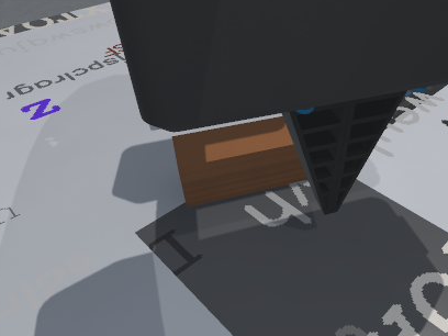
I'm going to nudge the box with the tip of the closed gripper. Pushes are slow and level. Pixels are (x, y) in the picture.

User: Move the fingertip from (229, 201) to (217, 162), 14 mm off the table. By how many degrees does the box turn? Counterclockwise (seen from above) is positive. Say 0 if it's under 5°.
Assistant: -23
